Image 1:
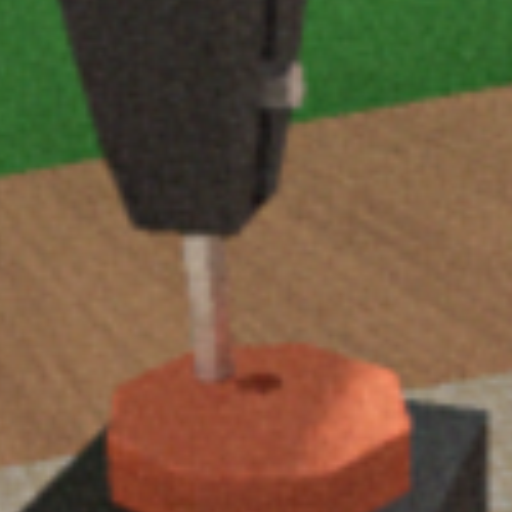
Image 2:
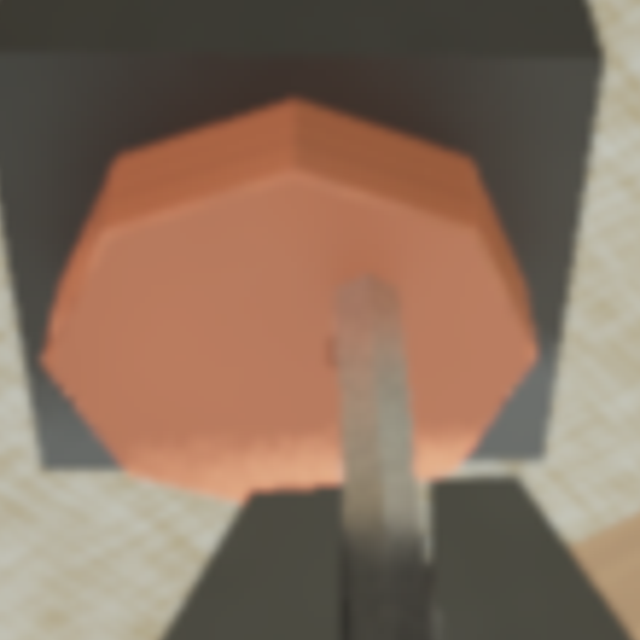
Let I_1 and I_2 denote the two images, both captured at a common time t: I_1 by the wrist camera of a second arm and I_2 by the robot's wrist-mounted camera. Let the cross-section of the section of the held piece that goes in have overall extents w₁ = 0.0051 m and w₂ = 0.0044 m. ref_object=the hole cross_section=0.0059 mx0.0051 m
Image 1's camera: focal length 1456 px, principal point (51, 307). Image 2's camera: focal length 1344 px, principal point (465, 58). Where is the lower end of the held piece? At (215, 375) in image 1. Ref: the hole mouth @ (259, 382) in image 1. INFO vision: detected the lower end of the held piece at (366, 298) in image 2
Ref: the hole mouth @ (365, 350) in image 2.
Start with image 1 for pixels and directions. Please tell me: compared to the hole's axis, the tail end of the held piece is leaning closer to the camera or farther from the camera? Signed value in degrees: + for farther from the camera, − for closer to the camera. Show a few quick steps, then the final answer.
Tip at (215, 375)
10 mm back along its center line: (208, 296)
If it were straight, that would be at (210, 297)
The difference has a component of 1.3 px farther from the camera
At about 3.23 px/mm, that's 1.3 / 3.23 = 0.4 mm
Its tail end leans asin(0.4 / 10) = 2° that way, so its tip points closer to the camera
So: 2
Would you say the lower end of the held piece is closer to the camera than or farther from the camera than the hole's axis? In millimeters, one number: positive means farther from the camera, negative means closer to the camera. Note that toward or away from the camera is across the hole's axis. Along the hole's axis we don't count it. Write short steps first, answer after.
Image 1: tip at (215, 375), hole at (259, 382)
Image 2: tip at (366, 298), hole at (365, 350)
Let g be the gap along the axis, d the offset away from image 1's camera, and s the offset to the right in image 1
s ≈ -5.1 mm
In image 1 it looks 1.1 mm out along the axis: 0.9 g + 0.43 d + 0.01 s = 1.1
In image 2 it looks 0.2 mm across the axis (right is positive): 0.94 d + 0.35 s = 0.2
Solving: g = 0.3 mm, d = 2.1 mm
So: 2.1
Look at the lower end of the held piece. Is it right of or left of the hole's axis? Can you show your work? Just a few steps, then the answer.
Tip at (215, 375), hole at (259, 382)
Gap along the axis ≈ 0.2 mm
Pushed straight in, it lands at (215, 377)
Its miss has a component of 43.6 px left
Scale that way ≈ 8.54 px/mm
Offset = 43.6 / 8.54 = 5.1 mm
So: left
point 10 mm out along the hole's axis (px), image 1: (255, 303)
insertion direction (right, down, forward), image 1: [0.10, 0.92, 0.37]
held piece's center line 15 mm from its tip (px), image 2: (377, 468)
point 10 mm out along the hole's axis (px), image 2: (367, 463)
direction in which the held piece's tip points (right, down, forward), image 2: [-0.11, -0.54, 0.84]
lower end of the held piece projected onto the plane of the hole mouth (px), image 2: (366, 295)
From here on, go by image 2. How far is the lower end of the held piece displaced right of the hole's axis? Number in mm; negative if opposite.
0.2
